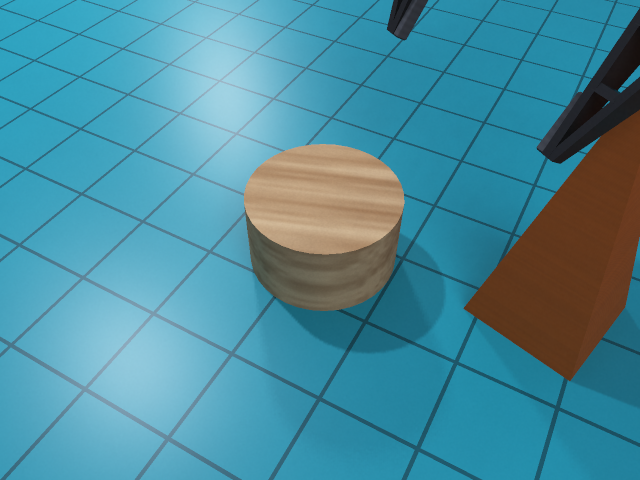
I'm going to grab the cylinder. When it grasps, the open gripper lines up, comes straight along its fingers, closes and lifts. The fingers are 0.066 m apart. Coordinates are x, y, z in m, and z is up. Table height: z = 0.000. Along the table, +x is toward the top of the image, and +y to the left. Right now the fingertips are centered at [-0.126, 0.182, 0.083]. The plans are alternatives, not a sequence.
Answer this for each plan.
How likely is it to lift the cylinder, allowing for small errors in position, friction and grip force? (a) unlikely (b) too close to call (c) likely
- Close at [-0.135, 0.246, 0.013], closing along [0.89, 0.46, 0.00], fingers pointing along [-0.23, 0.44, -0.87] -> b
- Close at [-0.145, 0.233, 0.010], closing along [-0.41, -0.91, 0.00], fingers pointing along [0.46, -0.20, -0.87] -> a
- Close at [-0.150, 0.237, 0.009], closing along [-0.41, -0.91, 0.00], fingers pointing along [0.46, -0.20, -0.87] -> a
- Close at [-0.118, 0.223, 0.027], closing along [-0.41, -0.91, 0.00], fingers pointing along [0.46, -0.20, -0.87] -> c
